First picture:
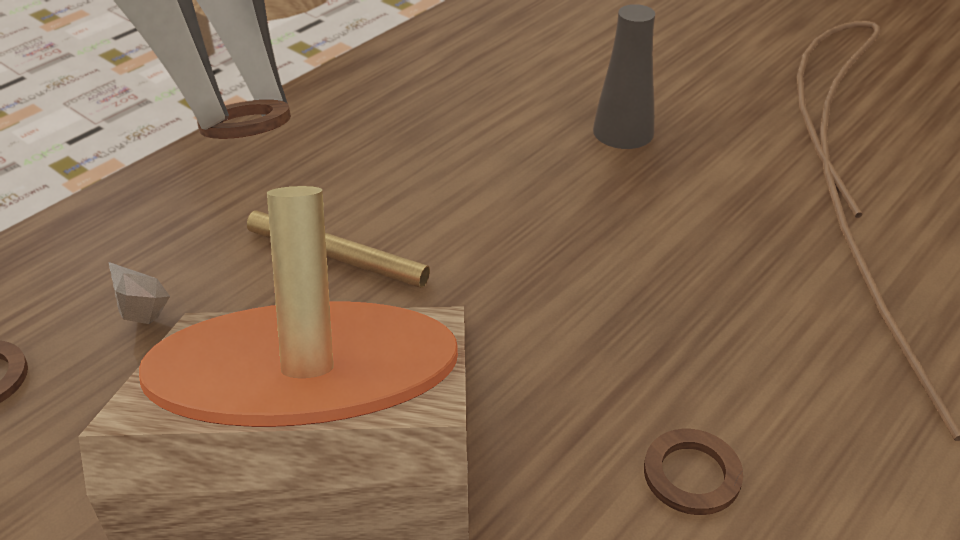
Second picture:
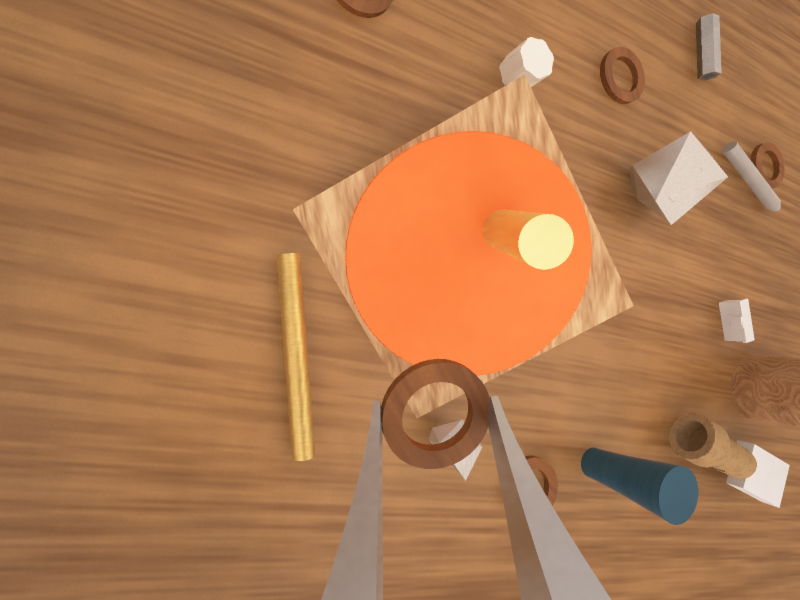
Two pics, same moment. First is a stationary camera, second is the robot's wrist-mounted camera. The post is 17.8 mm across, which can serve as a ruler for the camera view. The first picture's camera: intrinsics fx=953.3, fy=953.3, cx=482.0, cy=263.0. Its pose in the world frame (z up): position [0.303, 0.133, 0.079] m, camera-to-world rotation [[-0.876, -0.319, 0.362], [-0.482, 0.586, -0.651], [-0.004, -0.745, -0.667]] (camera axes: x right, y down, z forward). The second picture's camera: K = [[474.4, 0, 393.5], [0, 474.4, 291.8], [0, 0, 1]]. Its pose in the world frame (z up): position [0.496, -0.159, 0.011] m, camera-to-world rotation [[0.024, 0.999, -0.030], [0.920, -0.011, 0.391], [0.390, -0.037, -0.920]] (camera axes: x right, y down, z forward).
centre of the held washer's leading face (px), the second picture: (434, 411)
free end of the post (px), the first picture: (294, 191)
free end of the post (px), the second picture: (546, 242)
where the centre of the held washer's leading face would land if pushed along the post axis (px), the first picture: (248, 163)
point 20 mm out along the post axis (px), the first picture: (290, 129)
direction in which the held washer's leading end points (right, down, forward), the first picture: [0.10, 0.89, 0.44]

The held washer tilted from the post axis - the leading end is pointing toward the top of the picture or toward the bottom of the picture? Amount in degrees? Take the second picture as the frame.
0.6° down
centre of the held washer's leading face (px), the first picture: (245, 123)

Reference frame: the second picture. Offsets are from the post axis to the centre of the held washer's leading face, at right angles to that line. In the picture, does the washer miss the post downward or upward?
It misses downward in the picture.
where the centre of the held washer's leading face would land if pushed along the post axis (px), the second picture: (430, 391)
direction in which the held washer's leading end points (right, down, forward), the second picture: [-0.20, -0.18, 0.96]
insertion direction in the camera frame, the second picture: [0.00, -0.20, 0.98]

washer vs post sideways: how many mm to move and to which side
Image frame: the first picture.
15.0 mm, right

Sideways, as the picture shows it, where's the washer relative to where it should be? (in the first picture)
Too far left
